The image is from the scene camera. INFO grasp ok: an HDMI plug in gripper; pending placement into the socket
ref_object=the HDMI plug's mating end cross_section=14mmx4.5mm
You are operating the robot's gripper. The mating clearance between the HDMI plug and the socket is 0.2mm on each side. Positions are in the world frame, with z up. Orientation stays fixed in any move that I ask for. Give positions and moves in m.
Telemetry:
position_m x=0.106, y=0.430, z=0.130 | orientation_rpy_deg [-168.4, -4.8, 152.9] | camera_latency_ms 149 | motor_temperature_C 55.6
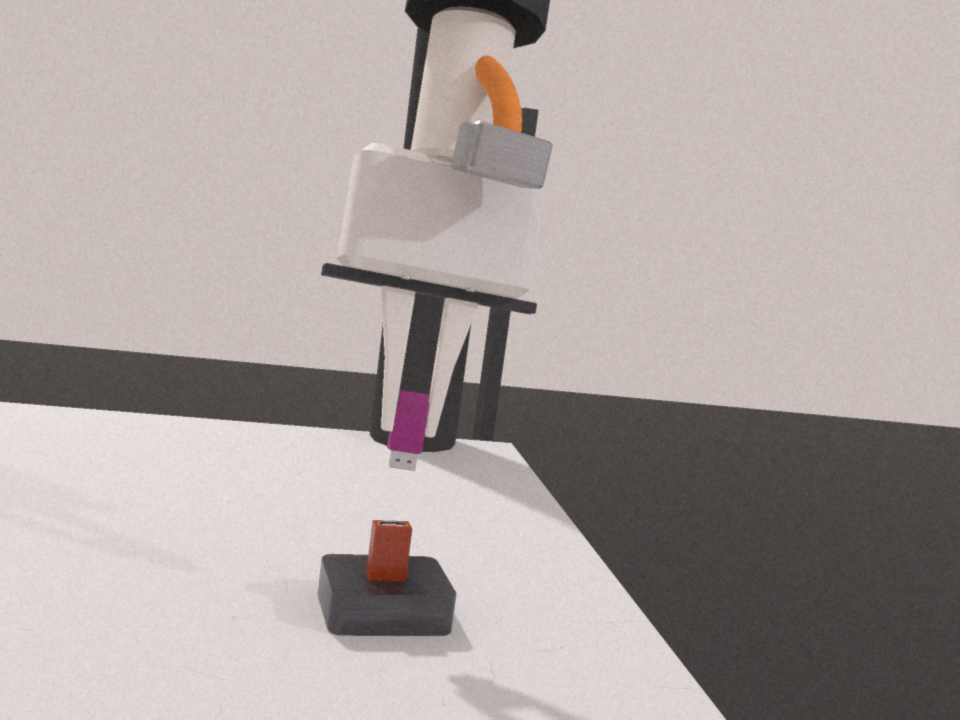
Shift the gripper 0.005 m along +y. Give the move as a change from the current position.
x=0.000, y=0.005, z=0.000
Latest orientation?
[-168.4, -4.8, 152.9]
